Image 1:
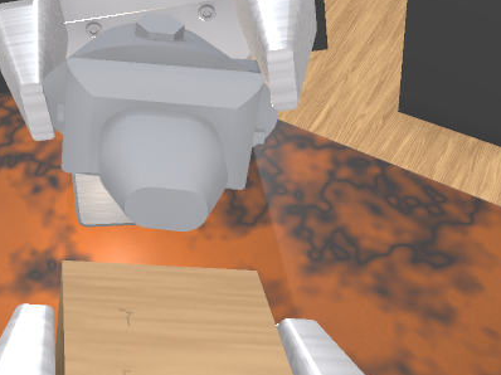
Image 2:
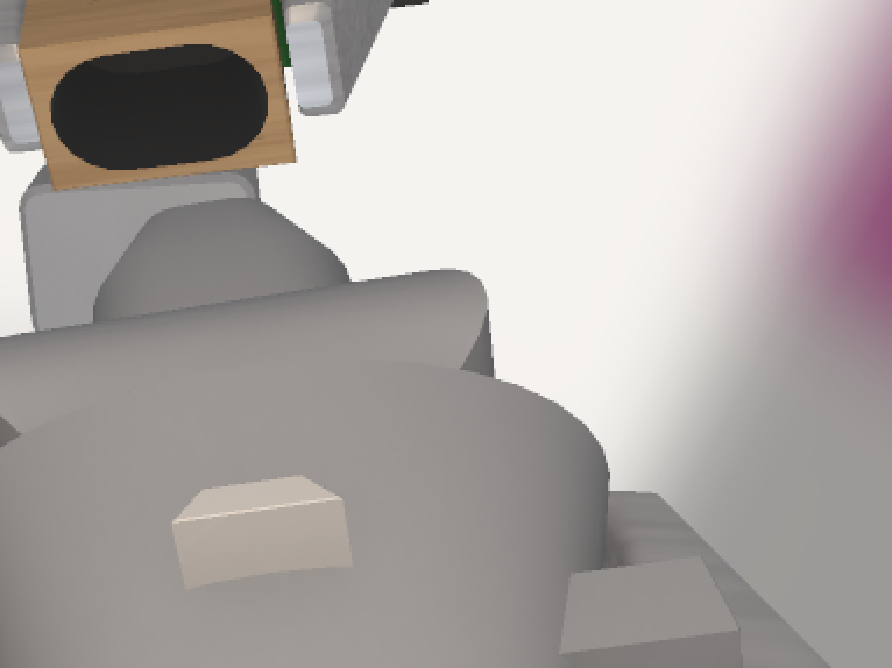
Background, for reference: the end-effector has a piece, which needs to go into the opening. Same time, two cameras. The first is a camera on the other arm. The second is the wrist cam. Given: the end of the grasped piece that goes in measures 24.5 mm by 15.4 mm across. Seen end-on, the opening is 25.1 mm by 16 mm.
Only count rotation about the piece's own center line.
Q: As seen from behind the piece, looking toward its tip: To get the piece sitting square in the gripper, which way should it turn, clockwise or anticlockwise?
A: Clockwise

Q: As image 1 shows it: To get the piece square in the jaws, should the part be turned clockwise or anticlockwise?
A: Anticlockwise

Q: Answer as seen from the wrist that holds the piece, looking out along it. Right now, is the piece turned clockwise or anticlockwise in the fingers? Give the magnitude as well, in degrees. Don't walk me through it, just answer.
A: 14 degrees anticlockwise

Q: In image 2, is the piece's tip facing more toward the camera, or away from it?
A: Away

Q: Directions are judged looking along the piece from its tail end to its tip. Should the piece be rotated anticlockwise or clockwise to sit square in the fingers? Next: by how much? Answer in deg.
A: 14 degrees clockwise
